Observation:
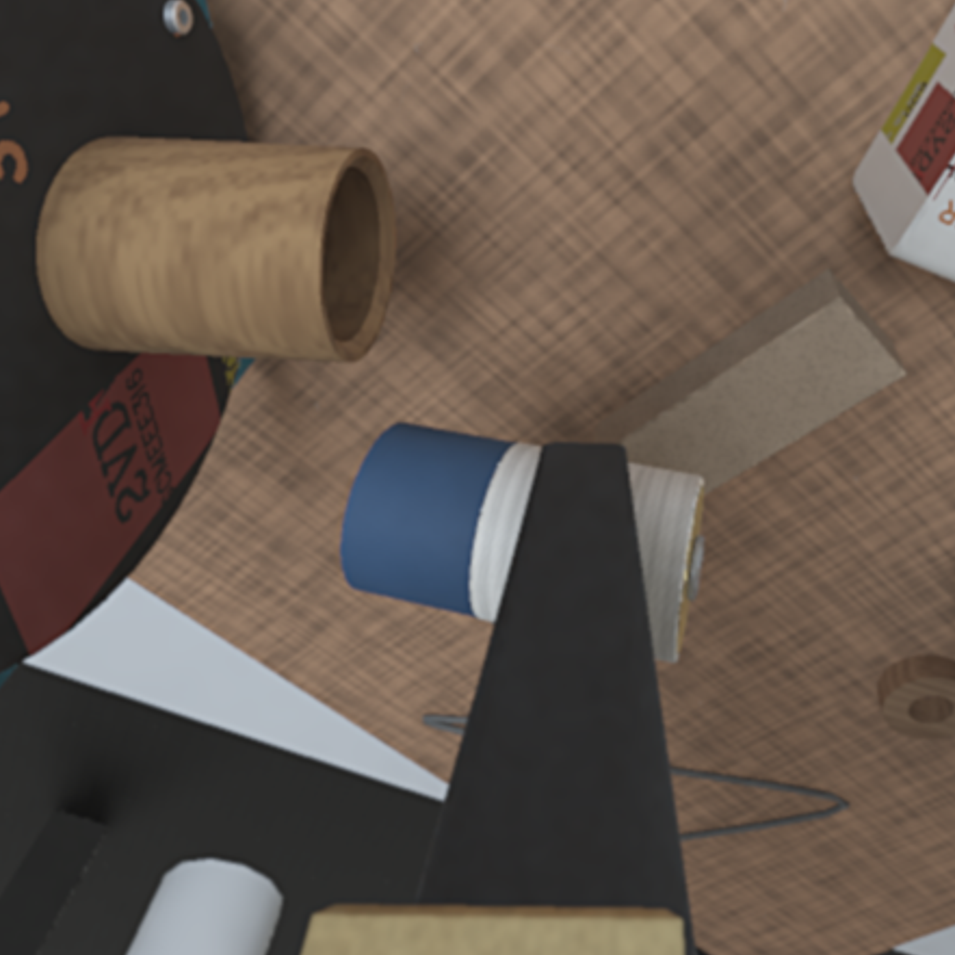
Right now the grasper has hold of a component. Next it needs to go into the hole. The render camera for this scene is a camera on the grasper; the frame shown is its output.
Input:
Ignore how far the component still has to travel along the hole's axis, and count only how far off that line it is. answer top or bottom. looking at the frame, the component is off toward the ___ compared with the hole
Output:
bottom
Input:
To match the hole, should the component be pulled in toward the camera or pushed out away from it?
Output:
Pulled in
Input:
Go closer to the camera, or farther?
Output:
Closer.
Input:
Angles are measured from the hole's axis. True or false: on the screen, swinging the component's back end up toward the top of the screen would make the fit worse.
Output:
False
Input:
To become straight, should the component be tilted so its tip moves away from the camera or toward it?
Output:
It should be tilted so its tip moves toward the camera.
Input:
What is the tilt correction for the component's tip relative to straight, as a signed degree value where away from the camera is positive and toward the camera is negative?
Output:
-8.0°
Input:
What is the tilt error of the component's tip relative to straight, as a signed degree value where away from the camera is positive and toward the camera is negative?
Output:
+8.0°
